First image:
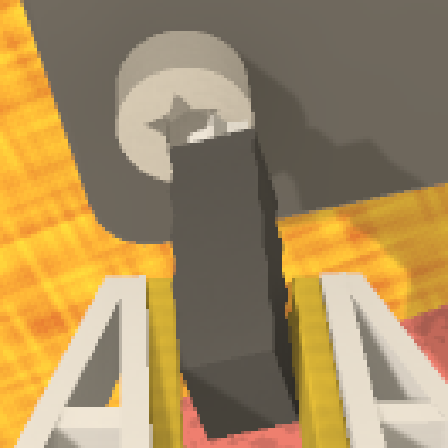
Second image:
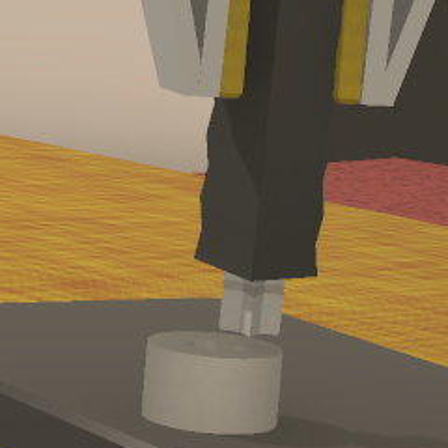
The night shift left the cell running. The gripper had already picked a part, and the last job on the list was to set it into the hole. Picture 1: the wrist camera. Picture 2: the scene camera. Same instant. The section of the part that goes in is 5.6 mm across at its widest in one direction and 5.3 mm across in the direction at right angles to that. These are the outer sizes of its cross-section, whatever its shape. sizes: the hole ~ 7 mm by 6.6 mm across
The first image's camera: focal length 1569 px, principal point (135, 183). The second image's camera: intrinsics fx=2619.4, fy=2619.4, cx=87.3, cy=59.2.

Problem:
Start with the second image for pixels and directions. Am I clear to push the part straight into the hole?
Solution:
No. Tilt the part's tail end 4.2 deg further from the camera, pivoting on its leading end. Turn it 2.7 deg clockwise, as seen from its tail end. Shift the part 3 mm to the left and 1 mm nearer to the camera. Then push it straight in.

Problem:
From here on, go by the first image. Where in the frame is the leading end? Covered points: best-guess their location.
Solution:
(220, 135)

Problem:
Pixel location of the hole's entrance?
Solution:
(185, 126)

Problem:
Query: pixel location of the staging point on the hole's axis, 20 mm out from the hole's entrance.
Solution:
(194, 259)

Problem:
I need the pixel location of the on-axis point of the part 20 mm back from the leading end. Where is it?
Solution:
(231, 284)

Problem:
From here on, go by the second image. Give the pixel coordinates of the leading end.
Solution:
(248, 329)

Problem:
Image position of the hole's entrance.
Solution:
(215, 344)

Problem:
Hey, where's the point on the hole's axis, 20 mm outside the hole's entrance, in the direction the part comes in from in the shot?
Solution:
(233, 128)

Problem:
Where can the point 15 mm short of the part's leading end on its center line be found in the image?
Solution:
(265, 170)

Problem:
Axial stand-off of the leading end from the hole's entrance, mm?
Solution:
1 mm

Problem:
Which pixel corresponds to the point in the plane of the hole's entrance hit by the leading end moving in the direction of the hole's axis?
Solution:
(247, 345)

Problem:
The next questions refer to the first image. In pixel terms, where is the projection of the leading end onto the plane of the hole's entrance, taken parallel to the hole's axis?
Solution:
(219, 126)
